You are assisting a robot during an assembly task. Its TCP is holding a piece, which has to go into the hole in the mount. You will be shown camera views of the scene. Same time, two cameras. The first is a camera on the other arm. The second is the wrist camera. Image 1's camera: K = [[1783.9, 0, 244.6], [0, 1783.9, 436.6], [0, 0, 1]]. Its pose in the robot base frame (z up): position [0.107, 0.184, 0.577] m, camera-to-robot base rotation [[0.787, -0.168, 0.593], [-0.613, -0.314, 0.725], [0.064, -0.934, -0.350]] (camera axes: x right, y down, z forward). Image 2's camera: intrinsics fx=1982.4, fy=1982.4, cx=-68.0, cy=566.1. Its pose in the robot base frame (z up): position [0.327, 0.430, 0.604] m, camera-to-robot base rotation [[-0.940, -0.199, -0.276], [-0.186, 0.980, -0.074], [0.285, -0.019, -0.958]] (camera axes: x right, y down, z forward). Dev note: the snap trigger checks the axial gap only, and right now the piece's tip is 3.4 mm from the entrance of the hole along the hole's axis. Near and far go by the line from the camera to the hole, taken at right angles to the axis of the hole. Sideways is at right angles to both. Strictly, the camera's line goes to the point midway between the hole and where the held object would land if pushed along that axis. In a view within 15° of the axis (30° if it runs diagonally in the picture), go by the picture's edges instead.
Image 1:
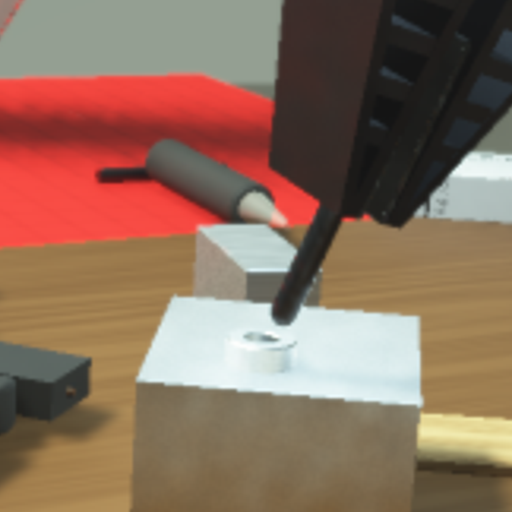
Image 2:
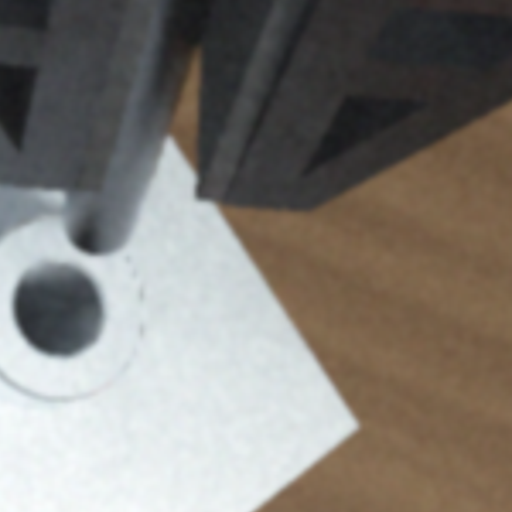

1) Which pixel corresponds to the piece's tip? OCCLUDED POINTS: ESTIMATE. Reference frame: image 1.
(278, 324)
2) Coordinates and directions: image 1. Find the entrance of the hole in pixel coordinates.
(262, 337)
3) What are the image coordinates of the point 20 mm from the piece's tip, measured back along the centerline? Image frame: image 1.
(329, 216)
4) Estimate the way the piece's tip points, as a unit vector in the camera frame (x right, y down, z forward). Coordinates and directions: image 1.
[-0.41, 0.85, 0.32]
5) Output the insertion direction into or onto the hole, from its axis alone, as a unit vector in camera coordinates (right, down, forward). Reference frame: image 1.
[-0.06, 0.93, 0.35]
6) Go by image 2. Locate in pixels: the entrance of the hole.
(59, 308)
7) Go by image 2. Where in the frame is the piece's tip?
(94, 234)
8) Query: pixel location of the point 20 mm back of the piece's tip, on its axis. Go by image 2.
(145, 62)
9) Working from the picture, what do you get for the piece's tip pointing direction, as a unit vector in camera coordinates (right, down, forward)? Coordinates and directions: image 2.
[-0.05, 0.28, 0.96]
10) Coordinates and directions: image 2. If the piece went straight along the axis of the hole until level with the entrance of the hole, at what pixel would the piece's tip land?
(75, 244)
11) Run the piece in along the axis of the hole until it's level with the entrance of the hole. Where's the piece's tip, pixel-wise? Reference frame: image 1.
(276, 344)
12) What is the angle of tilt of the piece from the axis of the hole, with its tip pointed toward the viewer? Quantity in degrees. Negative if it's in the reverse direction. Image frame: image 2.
-5
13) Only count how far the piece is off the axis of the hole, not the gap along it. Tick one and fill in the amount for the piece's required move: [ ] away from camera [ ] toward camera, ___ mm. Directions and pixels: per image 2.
Toward camera, 2.7 mm
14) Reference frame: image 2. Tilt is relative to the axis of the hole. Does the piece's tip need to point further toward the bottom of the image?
No
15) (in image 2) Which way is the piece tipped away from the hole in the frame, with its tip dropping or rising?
dropping
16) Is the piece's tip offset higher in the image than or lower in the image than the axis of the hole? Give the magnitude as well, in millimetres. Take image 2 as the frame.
Higher, 3.2 mm
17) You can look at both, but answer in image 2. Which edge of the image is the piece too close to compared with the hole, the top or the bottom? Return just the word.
top
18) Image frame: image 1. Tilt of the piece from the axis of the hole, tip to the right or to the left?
Left
